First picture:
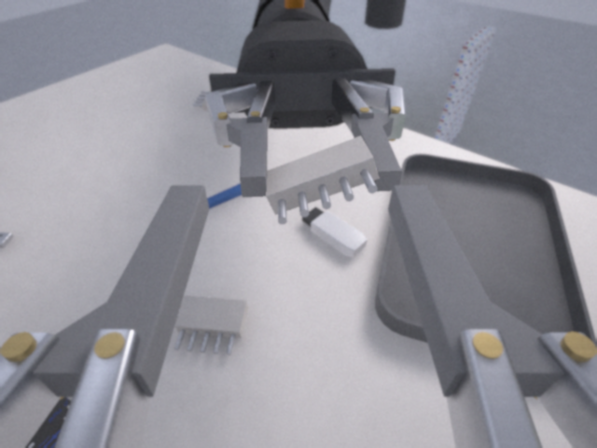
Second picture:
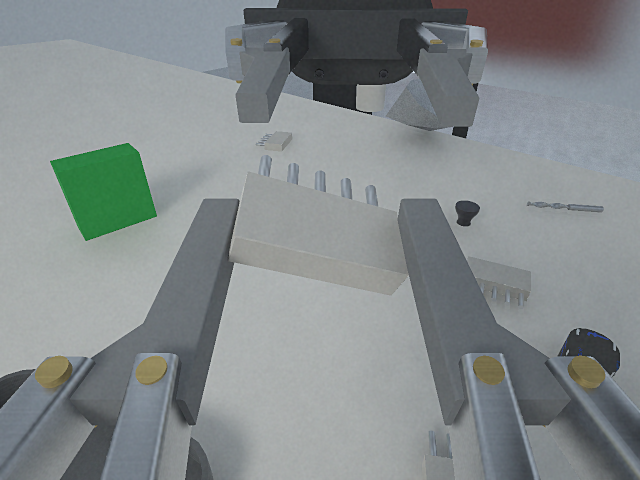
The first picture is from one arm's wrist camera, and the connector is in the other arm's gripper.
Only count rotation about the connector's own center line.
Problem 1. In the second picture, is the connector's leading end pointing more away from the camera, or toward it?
Away
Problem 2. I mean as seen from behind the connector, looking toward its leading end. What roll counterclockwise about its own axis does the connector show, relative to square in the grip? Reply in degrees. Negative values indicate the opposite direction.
-19.6
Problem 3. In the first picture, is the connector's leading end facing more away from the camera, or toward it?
Toward
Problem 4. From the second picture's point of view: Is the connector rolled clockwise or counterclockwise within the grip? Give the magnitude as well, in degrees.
19.6° clockwise
